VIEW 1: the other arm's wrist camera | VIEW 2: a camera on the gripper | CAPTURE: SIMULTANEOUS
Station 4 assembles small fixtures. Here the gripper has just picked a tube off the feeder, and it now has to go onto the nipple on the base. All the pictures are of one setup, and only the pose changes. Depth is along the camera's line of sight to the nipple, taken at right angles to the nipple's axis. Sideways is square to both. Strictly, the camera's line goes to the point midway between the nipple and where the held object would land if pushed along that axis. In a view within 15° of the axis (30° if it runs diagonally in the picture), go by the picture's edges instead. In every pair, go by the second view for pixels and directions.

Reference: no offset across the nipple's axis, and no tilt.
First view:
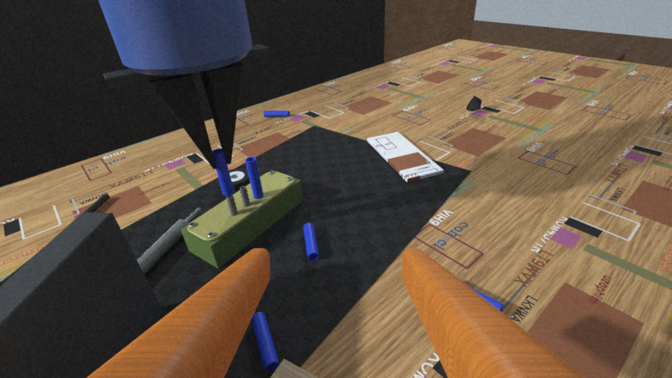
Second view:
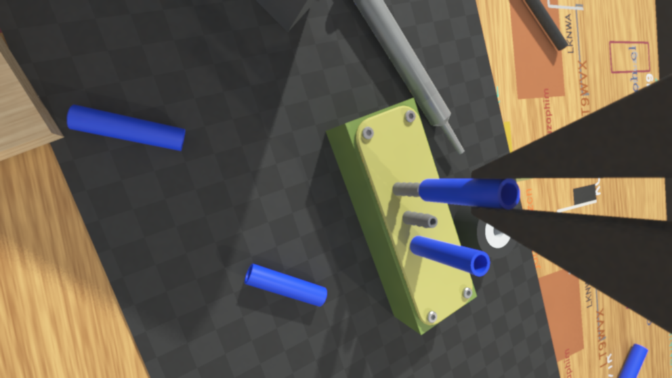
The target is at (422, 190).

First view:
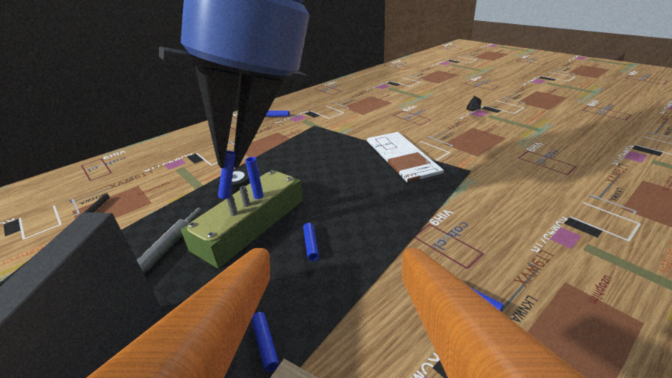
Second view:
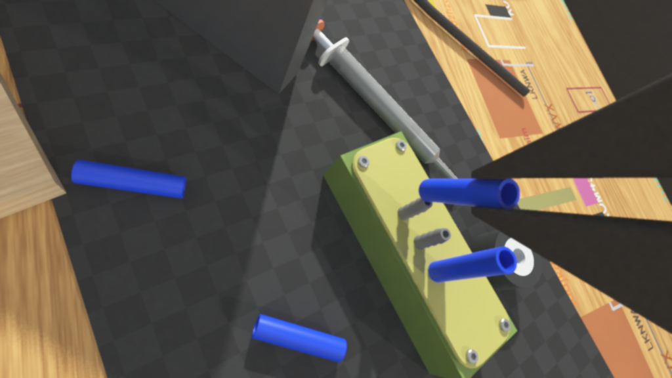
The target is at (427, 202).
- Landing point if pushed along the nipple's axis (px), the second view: (424, 191)

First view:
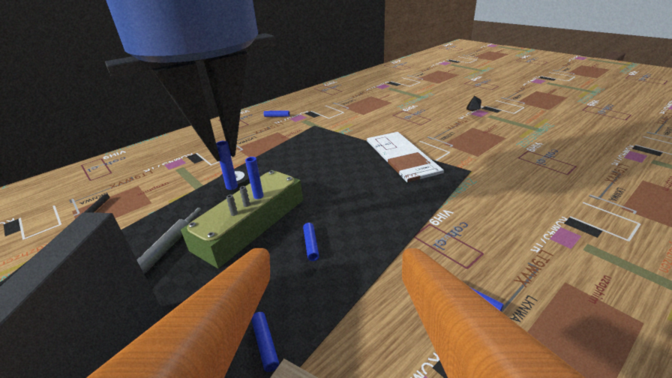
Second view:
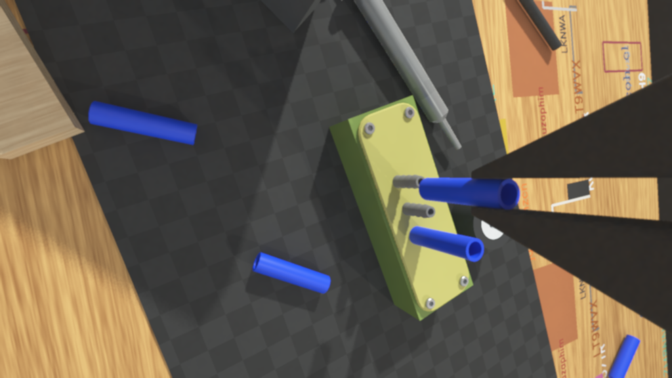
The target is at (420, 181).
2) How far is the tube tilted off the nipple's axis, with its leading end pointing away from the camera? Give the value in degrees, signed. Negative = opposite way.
0
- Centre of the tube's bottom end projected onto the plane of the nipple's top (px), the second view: (412, 188)

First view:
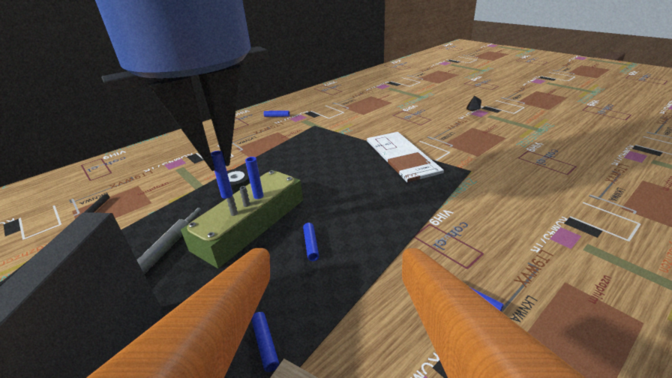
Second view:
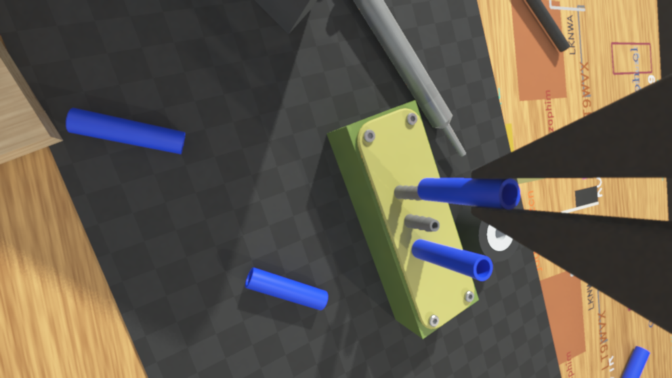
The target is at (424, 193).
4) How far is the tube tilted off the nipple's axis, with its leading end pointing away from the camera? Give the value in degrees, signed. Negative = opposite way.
-1
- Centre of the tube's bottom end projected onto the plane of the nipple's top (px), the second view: (422, 189)
